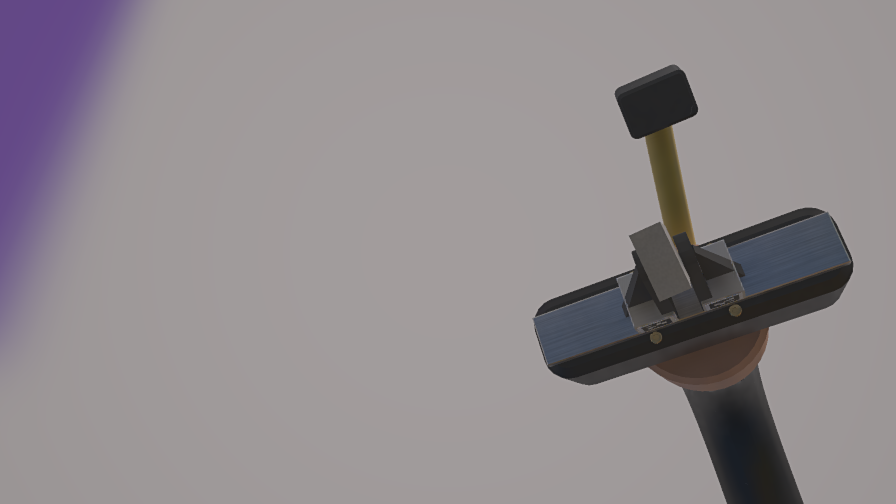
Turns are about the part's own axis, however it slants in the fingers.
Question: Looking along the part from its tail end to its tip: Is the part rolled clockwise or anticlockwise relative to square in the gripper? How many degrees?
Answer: 4° clockwise
